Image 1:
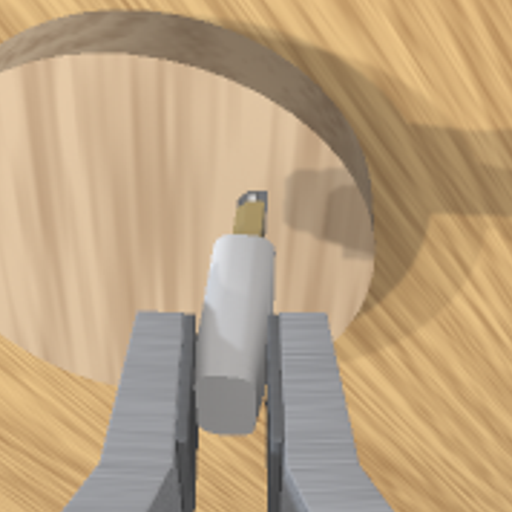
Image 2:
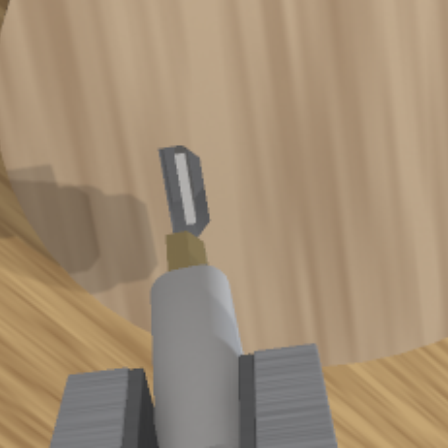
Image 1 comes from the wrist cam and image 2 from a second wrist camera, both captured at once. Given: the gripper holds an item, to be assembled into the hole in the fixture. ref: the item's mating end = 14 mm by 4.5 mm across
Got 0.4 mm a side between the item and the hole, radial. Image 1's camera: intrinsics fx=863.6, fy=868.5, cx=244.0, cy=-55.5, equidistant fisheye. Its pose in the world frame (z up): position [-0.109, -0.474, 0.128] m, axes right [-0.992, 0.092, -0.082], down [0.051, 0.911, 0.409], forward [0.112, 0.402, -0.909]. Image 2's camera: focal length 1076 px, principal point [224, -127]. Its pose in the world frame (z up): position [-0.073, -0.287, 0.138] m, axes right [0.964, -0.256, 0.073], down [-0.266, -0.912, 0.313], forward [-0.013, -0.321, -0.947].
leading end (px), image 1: [250, 231]
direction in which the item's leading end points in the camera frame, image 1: [0.10, -0.43, 0.90]
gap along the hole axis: 9.0 mm
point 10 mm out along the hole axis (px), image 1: [246, 261]
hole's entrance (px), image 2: [185, 192]
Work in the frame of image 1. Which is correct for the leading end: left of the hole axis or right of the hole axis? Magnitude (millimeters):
0.0 mm
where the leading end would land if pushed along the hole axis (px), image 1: [254, 195]
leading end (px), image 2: [193, 276]
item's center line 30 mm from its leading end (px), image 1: [229, 378]
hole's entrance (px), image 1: [251, 222]
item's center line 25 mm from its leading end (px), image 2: [207, 428]
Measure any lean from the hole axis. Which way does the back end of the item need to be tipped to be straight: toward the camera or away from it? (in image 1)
The back end needs to be tipped toward the camera.
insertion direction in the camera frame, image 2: [-0.07, -0.31, 0.95]
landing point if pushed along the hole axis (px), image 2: [190, 231]
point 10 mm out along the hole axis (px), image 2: [188, 240]
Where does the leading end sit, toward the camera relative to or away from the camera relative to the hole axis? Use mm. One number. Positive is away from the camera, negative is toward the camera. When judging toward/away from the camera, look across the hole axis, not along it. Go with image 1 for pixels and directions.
-6.3
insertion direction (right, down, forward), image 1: [0.08, -0.41, 0.91]
